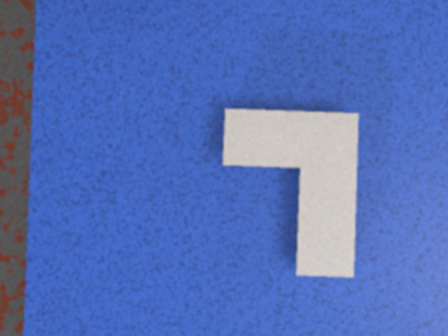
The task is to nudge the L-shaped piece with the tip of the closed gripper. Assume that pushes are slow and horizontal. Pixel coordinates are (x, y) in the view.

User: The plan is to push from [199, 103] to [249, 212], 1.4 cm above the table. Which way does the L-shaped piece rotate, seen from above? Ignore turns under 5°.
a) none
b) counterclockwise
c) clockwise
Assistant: b
